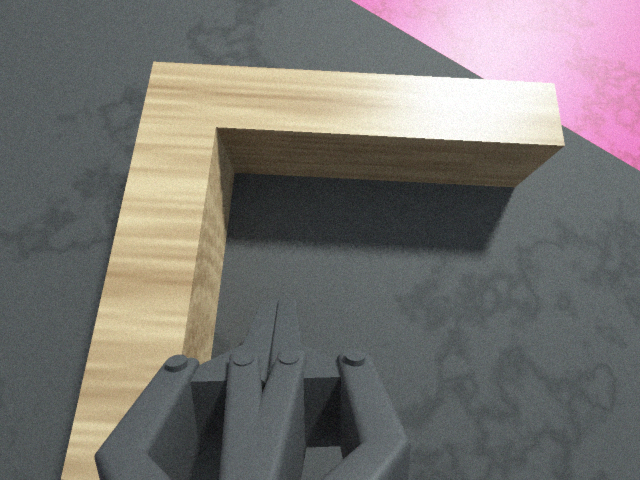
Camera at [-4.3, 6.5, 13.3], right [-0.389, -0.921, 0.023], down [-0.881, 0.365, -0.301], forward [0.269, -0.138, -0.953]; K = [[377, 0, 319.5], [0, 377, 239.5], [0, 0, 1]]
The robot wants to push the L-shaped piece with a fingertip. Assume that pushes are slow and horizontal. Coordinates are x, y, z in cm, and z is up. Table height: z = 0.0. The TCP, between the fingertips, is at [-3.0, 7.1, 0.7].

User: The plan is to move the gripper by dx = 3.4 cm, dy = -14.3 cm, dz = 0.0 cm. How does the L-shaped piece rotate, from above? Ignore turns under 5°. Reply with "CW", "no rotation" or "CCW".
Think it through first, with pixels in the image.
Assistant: The push goes from [279, 326] to [580, 107].
In the image, it goes mostly right.
The center of mass is at [279, 190]. Projected to the push's height, it's at [281, 200].
The push's line passes below the center of mass.
Pushing right, below the center of mass, turns it counterclockwise.
Answer: CCW
